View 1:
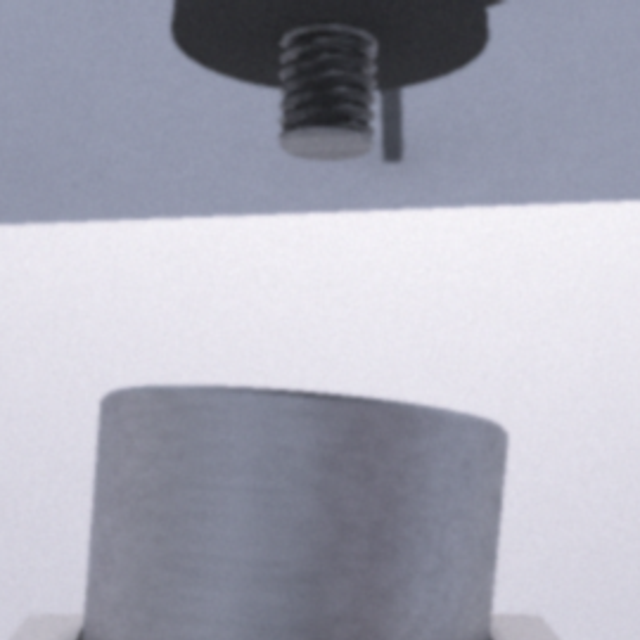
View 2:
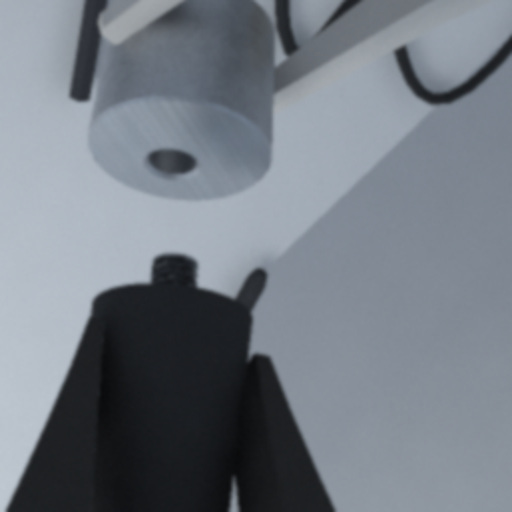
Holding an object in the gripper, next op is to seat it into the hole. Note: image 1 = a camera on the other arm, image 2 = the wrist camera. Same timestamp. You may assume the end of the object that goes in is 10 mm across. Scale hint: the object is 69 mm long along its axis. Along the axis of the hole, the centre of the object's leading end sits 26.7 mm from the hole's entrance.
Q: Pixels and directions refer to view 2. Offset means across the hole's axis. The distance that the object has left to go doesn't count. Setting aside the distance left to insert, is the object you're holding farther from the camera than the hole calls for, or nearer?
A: Nearer
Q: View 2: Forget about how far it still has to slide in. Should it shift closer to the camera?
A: No
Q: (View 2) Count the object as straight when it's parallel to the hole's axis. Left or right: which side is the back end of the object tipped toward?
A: Right
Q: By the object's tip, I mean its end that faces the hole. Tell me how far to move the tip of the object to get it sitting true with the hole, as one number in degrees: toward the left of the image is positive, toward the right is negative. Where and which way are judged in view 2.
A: -1.9°
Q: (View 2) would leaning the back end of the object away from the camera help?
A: no
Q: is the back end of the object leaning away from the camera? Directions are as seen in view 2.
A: yes
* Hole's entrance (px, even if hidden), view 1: (277, 415)
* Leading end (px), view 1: (326, 147)
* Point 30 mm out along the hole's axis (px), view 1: (301, 131)
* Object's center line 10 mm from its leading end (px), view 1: (329, 47)
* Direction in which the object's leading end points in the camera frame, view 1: [-0.03, 1.00, 0.06]
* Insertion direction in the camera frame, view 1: [-0.09, 0.99, 0.06]
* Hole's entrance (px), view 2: (172, 164)
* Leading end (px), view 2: (175, 261)
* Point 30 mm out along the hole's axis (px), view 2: (157, 287)
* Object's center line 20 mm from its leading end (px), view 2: (168, 362)
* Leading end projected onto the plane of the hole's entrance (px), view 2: (187, 152)
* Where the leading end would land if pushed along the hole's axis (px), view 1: (303, 411)
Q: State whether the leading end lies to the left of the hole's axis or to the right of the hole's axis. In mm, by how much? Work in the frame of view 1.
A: 2.7 mm right
